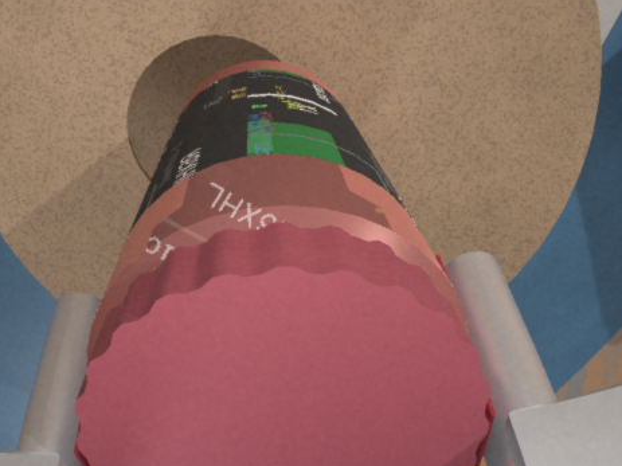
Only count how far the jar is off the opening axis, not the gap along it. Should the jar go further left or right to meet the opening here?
left

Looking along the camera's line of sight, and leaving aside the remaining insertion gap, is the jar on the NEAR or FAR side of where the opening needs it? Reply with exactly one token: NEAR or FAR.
FAR
